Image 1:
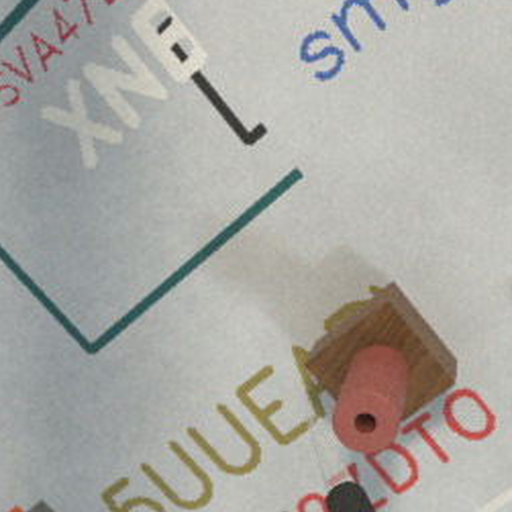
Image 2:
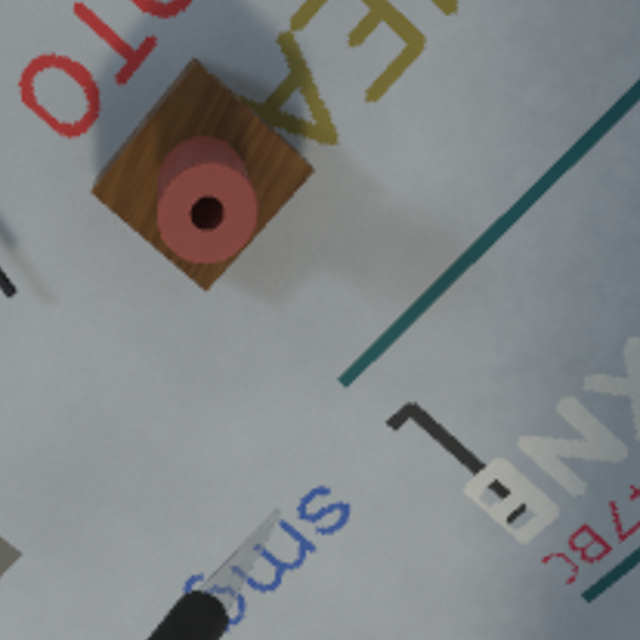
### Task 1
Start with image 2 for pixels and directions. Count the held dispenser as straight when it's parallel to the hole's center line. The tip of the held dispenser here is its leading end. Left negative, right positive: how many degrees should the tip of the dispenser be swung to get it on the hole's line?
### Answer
-20°
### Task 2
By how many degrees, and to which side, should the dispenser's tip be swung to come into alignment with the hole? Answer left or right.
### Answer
20 degrees, left
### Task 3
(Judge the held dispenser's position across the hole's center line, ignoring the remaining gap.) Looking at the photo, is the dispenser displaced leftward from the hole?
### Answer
No
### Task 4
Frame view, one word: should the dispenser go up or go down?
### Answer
up
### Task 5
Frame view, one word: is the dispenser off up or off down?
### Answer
down
